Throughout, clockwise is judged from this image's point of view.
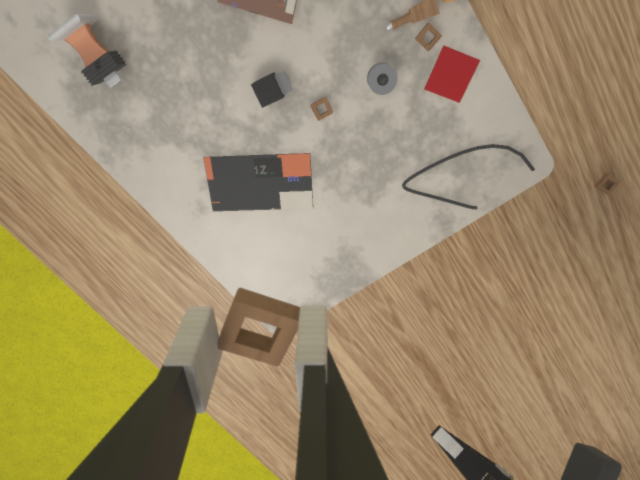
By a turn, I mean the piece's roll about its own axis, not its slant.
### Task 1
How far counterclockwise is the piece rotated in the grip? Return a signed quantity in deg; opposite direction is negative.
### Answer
-24
